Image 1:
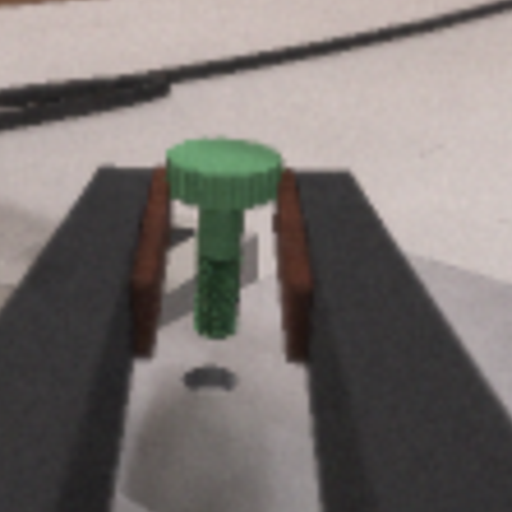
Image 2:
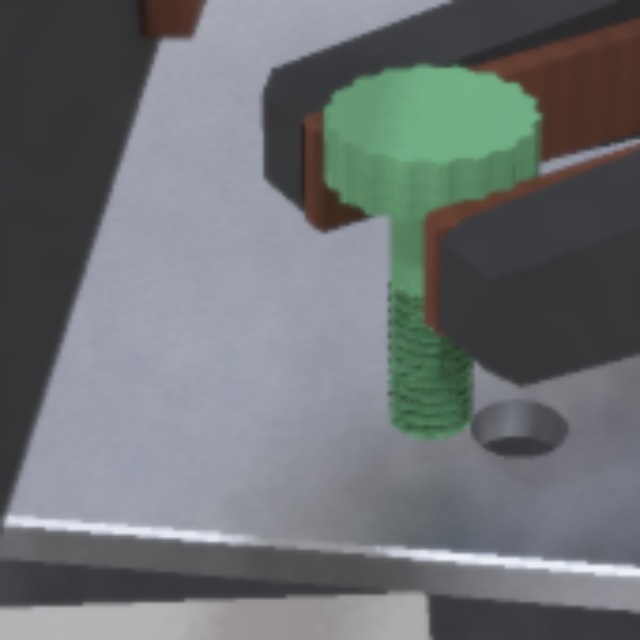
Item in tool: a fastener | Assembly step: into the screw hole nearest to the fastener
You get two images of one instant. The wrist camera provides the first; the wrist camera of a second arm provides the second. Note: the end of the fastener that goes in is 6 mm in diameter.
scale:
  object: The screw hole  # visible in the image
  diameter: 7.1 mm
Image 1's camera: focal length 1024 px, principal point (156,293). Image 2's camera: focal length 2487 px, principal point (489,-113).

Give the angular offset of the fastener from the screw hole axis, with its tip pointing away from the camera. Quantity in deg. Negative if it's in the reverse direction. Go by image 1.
+1
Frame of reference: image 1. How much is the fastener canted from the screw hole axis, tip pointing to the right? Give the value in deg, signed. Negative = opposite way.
-1
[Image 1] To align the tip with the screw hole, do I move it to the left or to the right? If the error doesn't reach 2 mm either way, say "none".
none
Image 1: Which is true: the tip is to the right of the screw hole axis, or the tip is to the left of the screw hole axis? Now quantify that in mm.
right, 0.5 mm
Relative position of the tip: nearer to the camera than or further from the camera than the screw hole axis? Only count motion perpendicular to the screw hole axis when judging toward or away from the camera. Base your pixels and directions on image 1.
further
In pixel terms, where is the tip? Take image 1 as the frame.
(215,329)
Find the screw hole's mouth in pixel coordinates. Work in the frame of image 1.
(210,379)
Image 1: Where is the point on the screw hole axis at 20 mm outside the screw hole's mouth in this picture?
(213,231)
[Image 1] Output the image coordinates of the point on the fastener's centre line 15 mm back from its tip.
(220,223)
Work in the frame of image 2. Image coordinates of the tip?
(430,417)
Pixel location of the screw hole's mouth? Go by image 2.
(519,428)
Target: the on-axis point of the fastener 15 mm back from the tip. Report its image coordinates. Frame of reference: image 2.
(431,228)
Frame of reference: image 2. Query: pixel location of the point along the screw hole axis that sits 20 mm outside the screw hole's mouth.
(525,185)
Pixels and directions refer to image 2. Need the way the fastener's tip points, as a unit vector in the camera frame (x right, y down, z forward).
[-0.01, 0.93, 0.37]
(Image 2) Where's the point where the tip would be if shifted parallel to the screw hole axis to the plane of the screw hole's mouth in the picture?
(430,458)
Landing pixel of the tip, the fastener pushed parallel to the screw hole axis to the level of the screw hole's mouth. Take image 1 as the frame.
(214,352)
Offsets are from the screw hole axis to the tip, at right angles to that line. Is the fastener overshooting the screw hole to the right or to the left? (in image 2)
left
